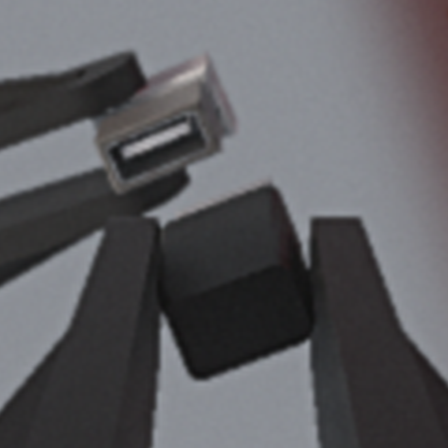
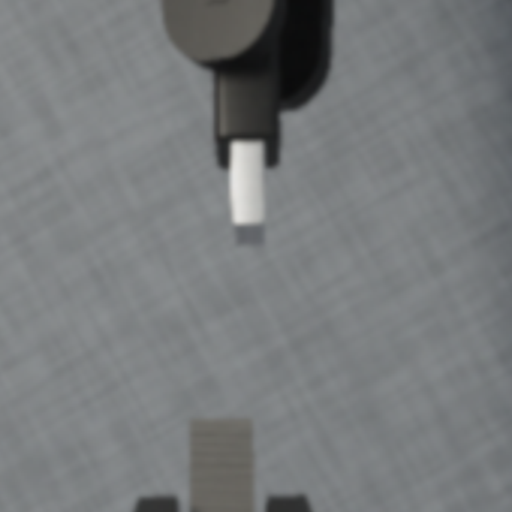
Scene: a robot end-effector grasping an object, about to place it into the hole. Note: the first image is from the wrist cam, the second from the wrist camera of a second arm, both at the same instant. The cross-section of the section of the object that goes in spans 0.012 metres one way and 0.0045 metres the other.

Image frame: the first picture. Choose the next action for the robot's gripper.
Shift the object 9.7 mm left and 0.7 mm up in the image. Then slide it straight in.
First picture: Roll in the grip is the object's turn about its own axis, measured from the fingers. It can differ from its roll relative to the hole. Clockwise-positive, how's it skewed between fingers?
-21°
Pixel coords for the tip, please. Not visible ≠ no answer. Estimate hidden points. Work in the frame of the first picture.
(228, 210)
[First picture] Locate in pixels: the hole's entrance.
(157, 147)
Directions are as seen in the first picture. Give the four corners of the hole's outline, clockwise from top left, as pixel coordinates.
(107, 148), (193, 112), (208, 147), (122, 182)
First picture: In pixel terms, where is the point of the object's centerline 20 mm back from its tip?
(233, 261)
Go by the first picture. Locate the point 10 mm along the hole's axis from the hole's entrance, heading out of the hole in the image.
(154, 166)
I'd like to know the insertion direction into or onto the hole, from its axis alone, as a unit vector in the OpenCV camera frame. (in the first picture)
[0.03, -0.17, 0.99]
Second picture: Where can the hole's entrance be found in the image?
(221, 423)
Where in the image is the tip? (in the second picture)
(249, 235)
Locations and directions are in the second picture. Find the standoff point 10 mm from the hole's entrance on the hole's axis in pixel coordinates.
(220, 348)
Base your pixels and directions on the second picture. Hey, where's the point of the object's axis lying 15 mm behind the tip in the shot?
(247, 134)
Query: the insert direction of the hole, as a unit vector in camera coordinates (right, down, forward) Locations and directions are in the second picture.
[0.01, 0.99, -0.15]
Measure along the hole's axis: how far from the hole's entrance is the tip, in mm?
27.5 mm
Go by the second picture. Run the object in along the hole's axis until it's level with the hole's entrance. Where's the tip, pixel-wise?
(253, 428)
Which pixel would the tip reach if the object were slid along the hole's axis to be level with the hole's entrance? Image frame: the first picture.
(229, 152)
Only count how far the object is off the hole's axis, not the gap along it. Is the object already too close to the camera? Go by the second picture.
No
